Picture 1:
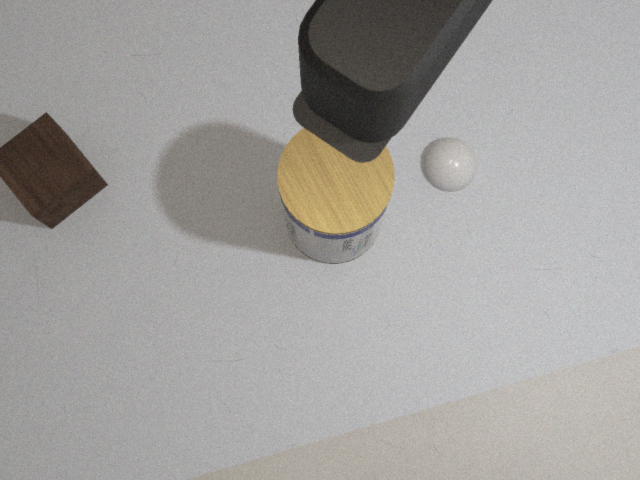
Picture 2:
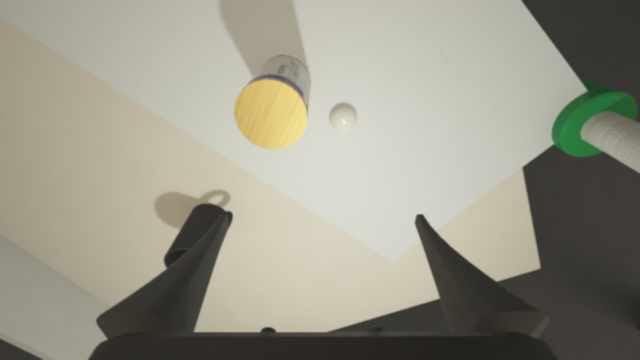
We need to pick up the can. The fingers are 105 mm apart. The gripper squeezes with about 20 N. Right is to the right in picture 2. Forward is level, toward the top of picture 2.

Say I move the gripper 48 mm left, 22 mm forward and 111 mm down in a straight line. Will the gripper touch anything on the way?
No.
